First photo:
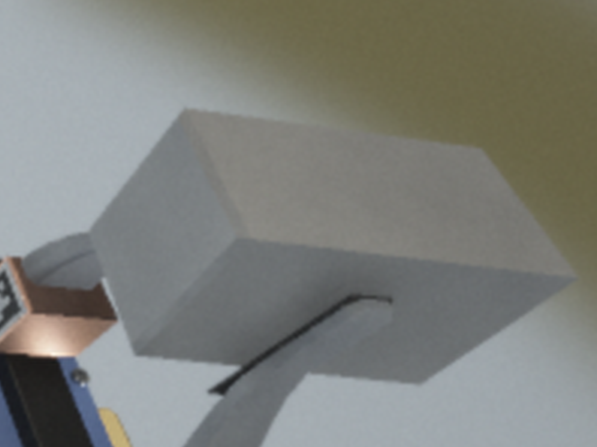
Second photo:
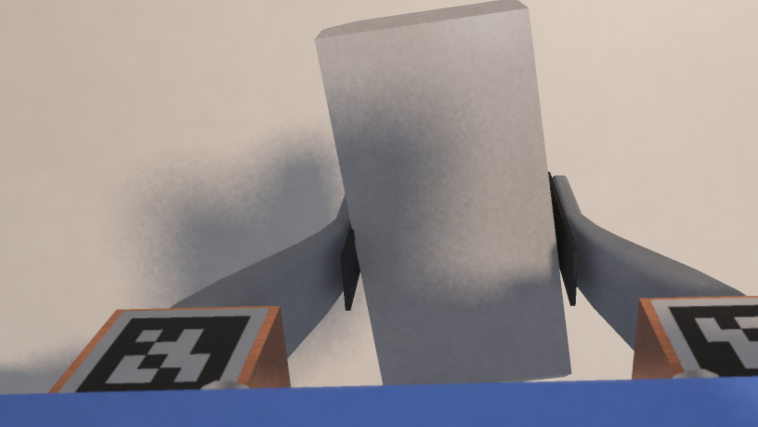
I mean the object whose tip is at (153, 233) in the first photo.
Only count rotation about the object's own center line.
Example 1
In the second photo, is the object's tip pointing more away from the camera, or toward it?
Away
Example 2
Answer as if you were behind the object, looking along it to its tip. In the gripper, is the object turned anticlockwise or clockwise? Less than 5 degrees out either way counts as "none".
none
